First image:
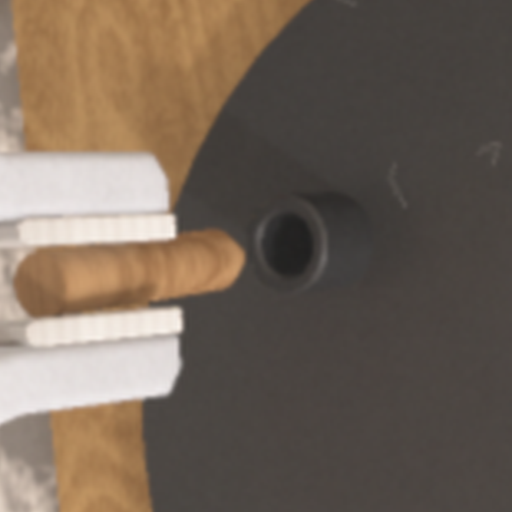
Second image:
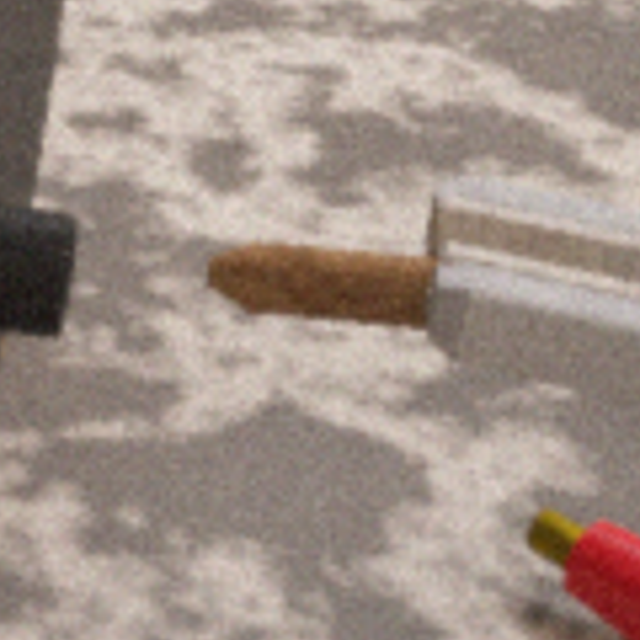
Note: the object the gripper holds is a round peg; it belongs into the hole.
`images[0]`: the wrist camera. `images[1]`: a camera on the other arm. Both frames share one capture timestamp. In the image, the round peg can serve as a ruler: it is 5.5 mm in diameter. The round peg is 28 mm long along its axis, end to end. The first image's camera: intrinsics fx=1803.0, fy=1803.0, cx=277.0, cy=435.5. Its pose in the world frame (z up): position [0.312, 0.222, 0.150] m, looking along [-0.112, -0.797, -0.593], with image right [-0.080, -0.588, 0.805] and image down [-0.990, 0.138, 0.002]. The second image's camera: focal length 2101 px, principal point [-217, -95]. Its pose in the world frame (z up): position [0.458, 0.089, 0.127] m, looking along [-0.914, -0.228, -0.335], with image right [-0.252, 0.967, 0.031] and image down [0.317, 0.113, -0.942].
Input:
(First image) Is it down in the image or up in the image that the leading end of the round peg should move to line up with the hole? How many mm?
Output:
Up, 0.7 mm
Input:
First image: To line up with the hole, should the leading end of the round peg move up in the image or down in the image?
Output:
Up
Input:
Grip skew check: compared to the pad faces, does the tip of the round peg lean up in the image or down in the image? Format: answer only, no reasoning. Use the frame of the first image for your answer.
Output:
Up
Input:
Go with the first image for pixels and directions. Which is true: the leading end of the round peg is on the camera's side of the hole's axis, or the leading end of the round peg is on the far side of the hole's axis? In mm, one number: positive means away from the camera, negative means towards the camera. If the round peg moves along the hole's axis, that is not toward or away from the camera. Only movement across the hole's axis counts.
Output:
-1.9
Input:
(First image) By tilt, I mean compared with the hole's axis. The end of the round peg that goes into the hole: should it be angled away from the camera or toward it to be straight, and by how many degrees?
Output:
Toward the camera, 3°
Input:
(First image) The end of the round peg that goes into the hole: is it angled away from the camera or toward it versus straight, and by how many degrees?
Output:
Away from the camera, 3°
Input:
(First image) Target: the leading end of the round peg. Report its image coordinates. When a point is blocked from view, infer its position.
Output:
[235, 256]
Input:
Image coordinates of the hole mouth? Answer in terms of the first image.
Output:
[284, 244]
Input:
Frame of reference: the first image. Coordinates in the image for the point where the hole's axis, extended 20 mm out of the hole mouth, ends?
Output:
[154, 256]
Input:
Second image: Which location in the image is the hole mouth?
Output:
[68, 277]
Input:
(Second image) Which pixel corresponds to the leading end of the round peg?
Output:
[207, 272]
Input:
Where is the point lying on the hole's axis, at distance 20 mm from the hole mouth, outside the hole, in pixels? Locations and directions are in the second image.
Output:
[330, 317]
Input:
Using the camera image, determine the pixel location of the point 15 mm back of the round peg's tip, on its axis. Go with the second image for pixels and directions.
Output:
[409, 291]
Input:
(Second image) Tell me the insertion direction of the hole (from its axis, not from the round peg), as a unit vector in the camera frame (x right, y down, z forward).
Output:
[-0.97, -0.11, 0.23]
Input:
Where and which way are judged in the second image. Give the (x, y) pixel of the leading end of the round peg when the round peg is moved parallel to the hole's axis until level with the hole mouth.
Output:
[71, 252]
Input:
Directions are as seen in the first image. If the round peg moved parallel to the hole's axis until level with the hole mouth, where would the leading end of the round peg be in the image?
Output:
[300, 250]
